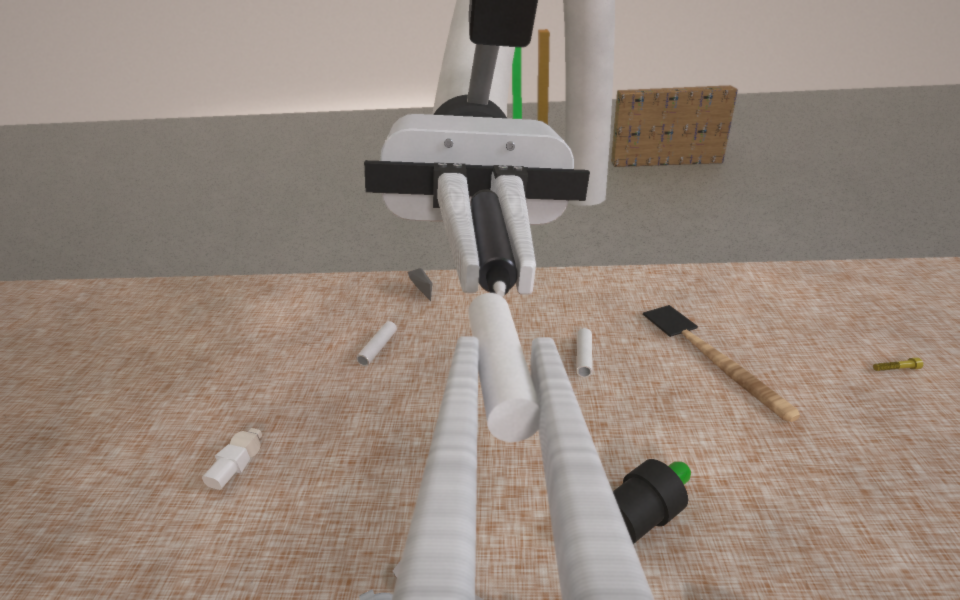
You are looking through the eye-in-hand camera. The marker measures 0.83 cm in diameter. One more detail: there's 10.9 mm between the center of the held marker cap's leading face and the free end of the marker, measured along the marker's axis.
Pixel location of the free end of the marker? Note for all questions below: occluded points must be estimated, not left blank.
(500, 293)
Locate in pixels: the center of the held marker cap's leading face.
(488, 310)
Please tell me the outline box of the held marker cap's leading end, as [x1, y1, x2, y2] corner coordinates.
[468, 292, 508, 327]
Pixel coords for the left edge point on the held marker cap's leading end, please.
(468, 314)
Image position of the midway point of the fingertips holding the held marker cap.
(504, 354)
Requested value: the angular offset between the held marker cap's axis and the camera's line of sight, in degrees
30
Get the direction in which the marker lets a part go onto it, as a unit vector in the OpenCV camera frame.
[-0.04, -0.47, 0.88]
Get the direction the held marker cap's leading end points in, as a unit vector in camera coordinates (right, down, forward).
[-0.10, -0.47, 0.88]
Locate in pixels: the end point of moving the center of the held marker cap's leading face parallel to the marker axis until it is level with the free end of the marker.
(486, 294)
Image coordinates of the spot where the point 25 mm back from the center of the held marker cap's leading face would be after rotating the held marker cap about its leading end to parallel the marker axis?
(493, 355)
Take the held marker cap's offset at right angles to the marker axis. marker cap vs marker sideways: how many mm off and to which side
4.7 mm, left
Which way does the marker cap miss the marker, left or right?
left
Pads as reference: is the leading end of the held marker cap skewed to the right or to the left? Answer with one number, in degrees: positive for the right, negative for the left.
-6
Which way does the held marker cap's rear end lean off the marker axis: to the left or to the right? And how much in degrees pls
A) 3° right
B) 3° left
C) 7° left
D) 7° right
A
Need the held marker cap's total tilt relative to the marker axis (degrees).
3
